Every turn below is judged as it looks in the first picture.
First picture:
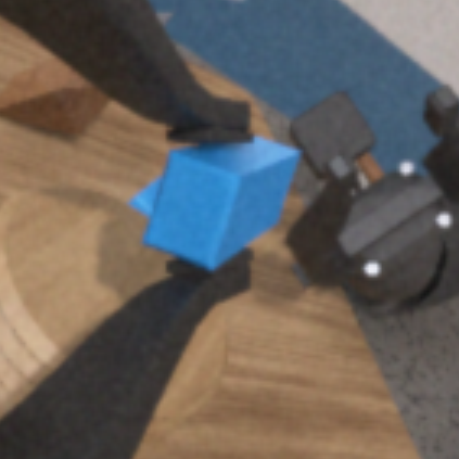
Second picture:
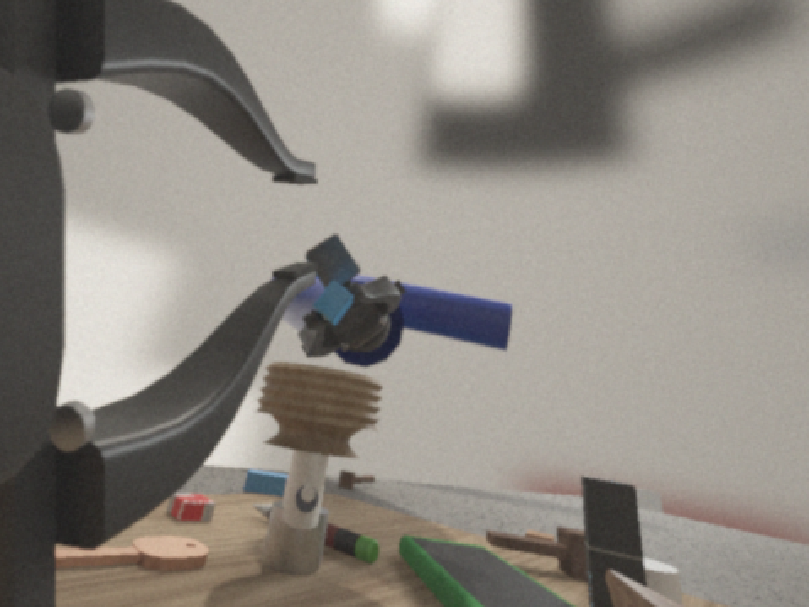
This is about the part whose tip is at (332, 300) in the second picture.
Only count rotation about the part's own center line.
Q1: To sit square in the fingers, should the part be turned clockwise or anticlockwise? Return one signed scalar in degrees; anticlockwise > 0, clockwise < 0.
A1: +19

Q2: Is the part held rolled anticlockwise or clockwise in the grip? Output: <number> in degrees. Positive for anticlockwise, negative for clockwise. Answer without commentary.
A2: -19
